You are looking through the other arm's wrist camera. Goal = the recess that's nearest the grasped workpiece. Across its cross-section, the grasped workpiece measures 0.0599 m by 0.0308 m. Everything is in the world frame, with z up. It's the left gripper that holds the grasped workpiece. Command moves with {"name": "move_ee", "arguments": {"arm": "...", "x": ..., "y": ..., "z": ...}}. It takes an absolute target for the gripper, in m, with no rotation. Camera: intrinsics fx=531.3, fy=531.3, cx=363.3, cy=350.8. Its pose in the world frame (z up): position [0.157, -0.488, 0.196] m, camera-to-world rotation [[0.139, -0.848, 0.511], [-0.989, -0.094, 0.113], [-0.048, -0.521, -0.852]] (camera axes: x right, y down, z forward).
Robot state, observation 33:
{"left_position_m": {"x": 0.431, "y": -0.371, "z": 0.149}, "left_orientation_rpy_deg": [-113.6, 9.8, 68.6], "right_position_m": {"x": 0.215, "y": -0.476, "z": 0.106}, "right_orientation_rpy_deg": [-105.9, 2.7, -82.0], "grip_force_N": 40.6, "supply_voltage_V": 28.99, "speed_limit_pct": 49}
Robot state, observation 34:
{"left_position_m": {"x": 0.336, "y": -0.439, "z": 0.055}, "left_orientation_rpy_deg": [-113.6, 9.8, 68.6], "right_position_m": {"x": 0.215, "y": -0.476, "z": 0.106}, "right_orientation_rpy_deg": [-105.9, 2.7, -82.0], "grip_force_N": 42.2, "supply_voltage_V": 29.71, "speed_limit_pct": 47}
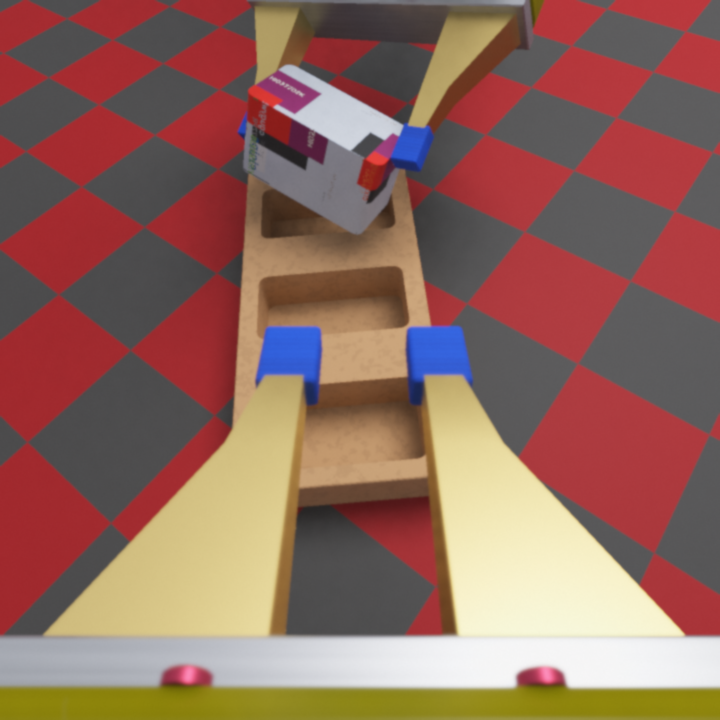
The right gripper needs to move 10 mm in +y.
{"name": "move_ee", "arguments": {"arm": "right", "x": 0.215, "y": -0.466, "z": 0.106}}
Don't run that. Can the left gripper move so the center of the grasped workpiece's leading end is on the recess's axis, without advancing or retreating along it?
{"name": "move_ee", "arguments": {"arm": "left", "x": 0.336, "y": -0.442, "z": 0.055}}
